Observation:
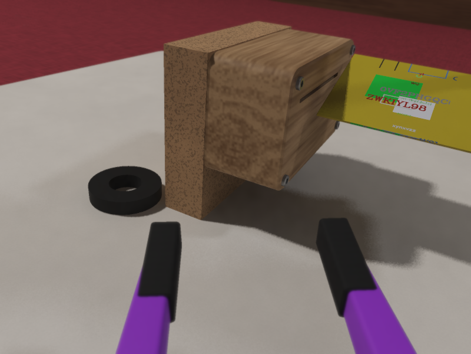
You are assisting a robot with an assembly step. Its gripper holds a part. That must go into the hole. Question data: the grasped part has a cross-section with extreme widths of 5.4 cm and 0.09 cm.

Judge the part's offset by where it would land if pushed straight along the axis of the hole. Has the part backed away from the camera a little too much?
Yes

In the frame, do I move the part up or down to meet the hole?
down

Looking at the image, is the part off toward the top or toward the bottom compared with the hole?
It's off toward the top of the image.

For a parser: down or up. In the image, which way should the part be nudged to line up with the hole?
down
